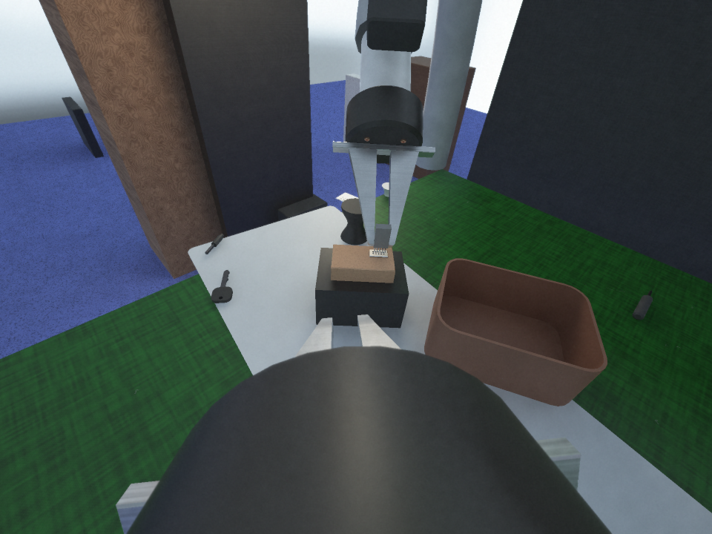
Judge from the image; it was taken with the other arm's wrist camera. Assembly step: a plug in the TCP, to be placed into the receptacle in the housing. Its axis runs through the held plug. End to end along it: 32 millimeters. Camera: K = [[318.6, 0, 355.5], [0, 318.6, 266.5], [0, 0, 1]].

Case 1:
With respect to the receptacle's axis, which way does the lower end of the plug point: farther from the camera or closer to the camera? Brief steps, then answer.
Lower end at (379, 251)
30 mm back along its center line: (383, 227)
If it were straight, that would be at (383, 225)
The difference has a component of 2.5 px closer to the camera
At about 0.62 px/mm, that's 2.5 / 0.62 = 4.0 mm
Its back end leans asin(4.0 / 30) = 8° that way, so its lower end points farther from the camera
Final answer: Farther
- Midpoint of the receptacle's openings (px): (378, 252)
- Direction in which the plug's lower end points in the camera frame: [-0.05, 0.66, 0.75]
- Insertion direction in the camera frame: [-0.06, 0.75, 0.66]
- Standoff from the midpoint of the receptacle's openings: 2.0 mm
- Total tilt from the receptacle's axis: 8°
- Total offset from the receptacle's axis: 0.9 mm
